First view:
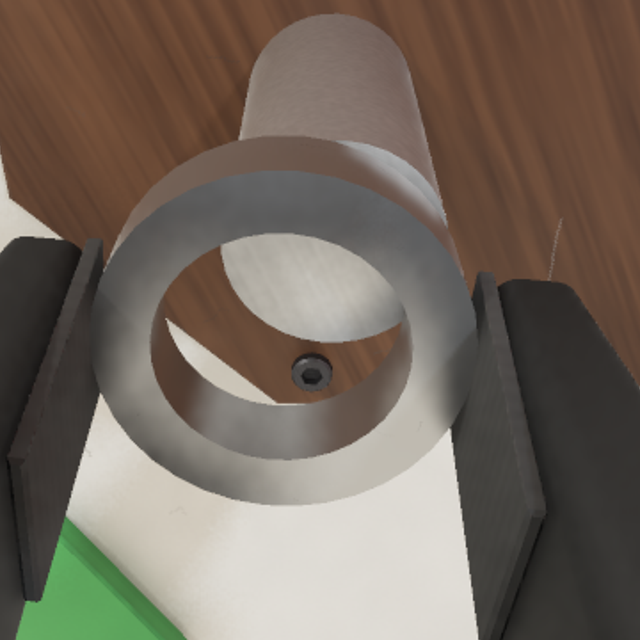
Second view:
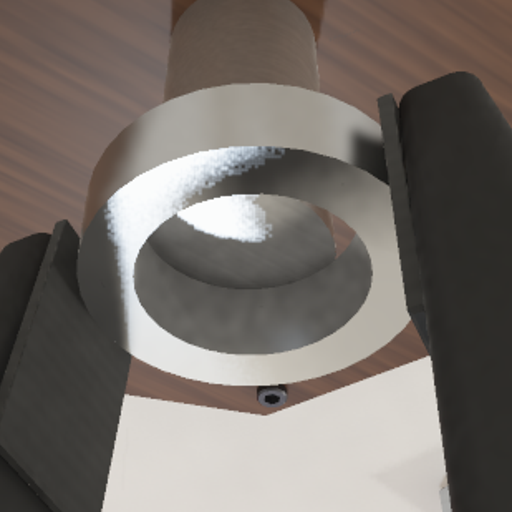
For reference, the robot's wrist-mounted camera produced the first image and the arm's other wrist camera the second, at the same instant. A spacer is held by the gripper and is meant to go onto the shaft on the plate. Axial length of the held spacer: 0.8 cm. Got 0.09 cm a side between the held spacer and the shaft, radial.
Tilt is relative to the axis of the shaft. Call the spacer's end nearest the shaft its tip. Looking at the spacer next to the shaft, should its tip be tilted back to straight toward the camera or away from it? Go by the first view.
Its tip should be tilted back toward the camera.

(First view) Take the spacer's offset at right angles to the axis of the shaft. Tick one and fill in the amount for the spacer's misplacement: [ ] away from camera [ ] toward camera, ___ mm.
Away from camera, 5.3 mm

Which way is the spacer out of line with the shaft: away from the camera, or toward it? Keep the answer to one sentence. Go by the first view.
It is out of line away from the camera.

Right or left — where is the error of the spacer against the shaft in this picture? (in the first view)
Left

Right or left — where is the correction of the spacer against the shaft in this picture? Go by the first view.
Right
